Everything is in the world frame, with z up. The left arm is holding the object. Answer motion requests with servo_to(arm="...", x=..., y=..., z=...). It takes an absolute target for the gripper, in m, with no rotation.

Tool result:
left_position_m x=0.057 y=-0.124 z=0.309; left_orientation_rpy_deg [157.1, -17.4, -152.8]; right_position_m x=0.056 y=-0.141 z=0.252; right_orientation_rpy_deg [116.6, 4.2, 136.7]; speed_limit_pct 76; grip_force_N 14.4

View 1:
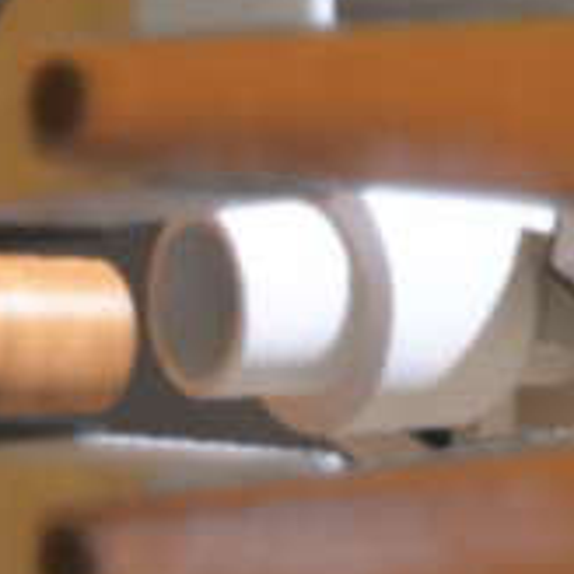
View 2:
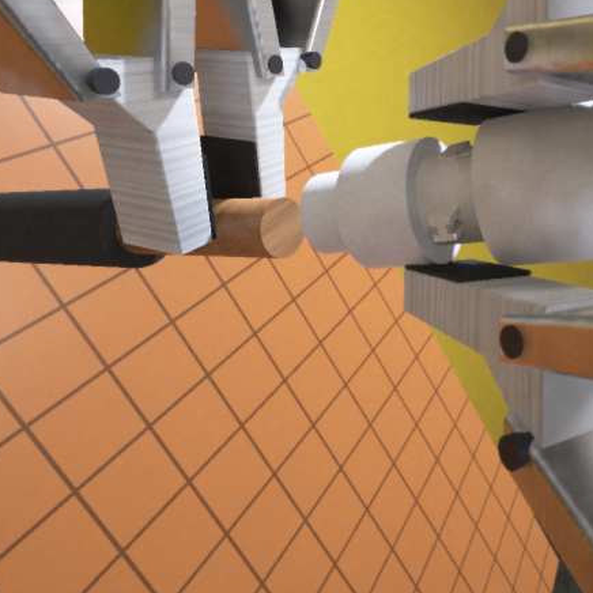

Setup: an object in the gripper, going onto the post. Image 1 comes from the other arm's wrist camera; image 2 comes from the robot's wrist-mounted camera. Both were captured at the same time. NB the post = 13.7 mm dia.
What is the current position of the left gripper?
x=0.057 y=-0.124 z=0.309
